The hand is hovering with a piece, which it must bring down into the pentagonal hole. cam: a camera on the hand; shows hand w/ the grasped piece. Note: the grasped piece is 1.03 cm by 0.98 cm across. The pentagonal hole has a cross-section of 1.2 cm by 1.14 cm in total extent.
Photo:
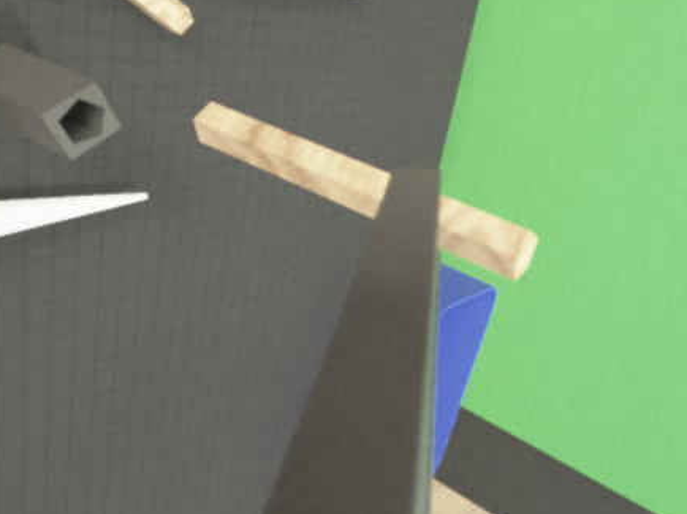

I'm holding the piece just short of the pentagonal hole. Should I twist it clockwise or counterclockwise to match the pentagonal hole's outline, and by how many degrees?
Counterclockwise, 6 degrees.
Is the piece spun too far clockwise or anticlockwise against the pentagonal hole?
clockwise
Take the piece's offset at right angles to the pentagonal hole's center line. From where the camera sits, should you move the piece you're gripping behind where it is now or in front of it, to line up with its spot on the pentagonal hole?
In front
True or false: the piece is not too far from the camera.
False
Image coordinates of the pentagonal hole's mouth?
(83,121)
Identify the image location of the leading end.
(210,122)
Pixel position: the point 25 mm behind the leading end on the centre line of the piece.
(285,154)
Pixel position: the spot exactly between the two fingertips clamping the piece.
(418,196)
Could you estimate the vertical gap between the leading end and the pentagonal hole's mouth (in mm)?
30
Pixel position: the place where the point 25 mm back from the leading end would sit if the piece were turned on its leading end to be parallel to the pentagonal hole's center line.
(285,154)
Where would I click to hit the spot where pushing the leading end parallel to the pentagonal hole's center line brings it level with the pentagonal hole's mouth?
(131,89)
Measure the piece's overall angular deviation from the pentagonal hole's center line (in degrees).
0
